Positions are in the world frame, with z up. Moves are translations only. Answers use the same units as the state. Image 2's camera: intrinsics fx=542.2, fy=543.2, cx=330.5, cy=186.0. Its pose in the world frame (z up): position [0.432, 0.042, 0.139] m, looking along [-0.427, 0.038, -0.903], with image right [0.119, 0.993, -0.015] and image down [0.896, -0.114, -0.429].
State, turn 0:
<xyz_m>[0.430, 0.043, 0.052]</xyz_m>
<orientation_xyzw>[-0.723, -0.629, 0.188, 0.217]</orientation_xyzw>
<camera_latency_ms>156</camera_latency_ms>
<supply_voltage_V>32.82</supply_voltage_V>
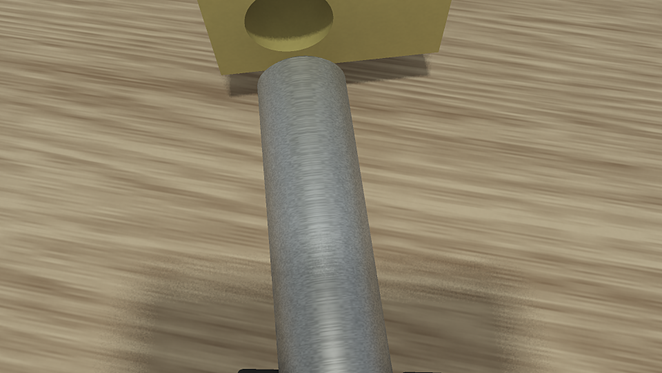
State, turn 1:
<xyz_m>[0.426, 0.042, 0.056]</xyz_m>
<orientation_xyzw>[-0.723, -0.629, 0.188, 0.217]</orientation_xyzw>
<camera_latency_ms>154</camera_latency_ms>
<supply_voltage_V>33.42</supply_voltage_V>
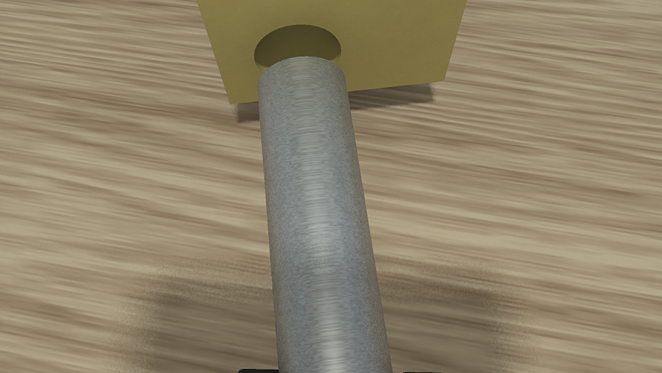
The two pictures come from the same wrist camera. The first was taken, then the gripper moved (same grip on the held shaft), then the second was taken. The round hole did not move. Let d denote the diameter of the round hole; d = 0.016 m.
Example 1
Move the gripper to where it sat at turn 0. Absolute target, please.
[0.430, 0.043, 0.052]

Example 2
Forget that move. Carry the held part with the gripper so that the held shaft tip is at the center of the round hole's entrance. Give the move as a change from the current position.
[-0.006, 0.000, 0.000]

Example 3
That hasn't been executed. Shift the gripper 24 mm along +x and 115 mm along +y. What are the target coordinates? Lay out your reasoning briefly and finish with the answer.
Now at [0.426, 0.042, 0.056]
Move by [0.024, 0.115, 0.000]
x: 0.426 + 0.024 = 0.450
y: 0.042 + 0.115 = 0.157
z: 0.056 + 0.000 = 0.056
Answer: [0.450, 0.157, 0.056]

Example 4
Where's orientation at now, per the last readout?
[-0.723, -0.629, 0.188, 0.217]
